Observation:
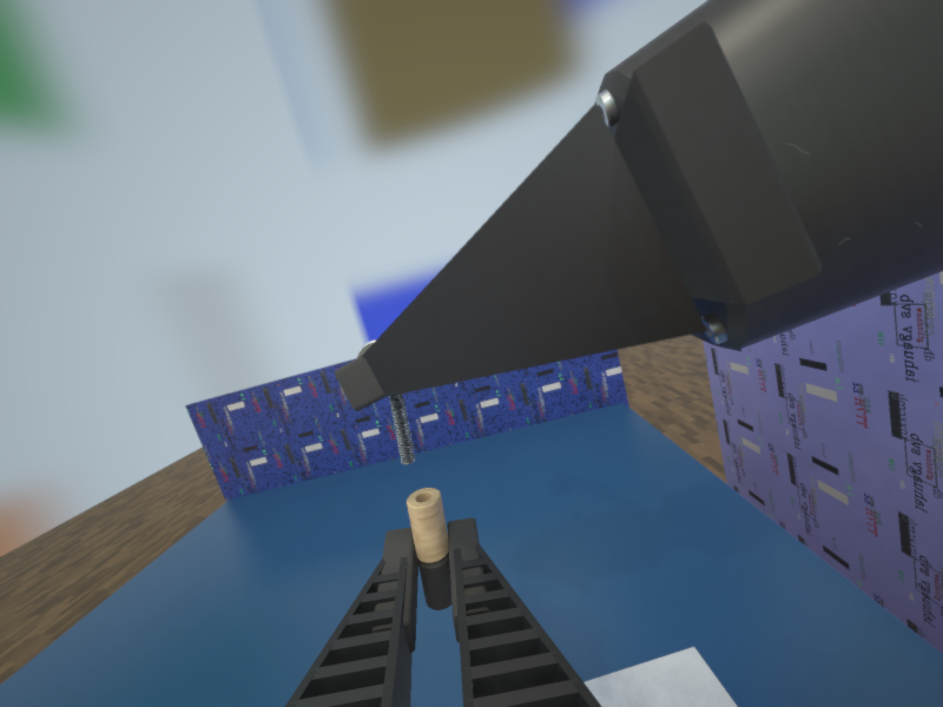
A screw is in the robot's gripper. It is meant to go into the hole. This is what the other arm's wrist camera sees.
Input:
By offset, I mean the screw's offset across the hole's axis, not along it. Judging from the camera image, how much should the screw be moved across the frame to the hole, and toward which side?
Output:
2 mm toward the right
